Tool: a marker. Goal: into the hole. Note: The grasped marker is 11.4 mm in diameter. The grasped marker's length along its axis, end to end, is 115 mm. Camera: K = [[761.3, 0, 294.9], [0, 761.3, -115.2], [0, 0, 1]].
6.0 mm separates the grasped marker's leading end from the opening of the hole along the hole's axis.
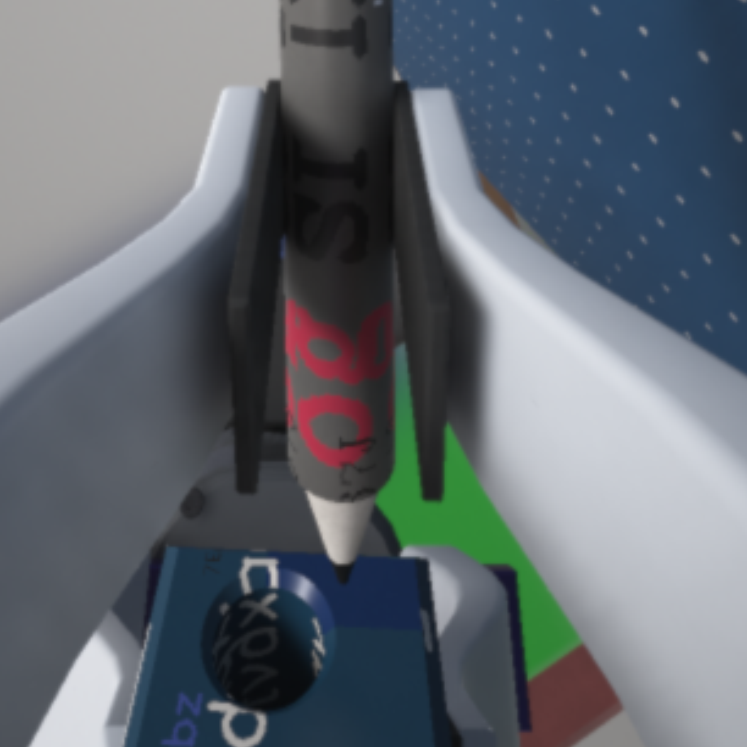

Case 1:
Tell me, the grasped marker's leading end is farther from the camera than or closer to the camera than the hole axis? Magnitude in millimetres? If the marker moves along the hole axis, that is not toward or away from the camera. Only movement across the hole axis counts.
Farther, 1 mm
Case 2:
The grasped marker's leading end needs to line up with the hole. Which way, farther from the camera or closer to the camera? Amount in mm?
Closer, 1 mm
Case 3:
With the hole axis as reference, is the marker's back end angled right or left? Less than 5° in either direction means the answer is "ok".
ok
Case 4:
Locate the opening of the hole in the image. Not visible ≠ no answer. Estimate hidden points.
(268, 634)
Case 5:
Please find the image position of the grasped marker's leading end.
(343, 579)
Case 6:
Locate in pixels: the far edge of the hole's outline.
(270, 578)
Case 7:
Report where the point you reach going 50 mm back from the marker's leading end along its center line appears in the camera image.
(337, 141)
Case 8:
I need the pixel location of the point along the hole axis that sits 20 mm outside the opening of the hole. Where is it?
(265, 468)
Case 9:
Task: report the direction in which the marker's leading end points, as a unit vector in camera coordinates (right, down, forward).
[0.02, 0.99, 0.11]
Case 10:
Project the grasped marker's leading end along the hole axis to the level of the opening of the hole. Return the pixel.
(343, 628)
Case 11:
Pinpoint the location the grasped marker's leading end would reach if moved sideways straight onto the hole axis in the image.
(267, 585)
